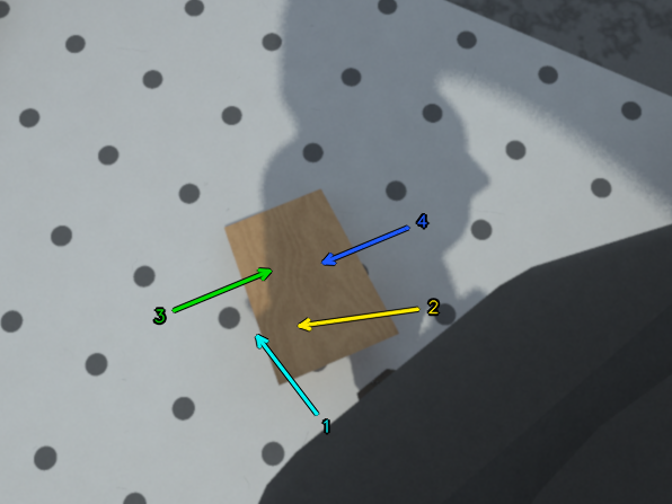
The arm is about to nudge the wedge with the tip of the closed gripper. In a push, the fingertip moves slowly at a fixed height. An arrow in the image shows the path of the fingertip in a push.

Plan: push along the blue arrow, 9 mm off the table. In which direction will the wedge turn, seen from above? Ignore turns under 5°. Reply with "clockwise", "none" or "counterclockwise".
counterclockwise
